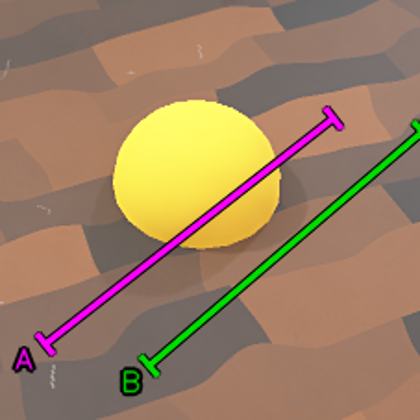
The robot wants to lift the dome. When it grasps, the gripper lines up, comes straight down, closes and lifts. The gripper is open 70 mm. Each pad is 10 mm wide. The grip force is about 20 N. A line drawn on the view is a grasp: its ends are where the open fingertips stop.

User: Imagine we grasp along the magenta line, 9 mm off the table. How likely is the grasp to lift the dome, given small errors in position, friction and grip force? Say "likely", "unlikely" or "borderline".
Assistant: unlikely
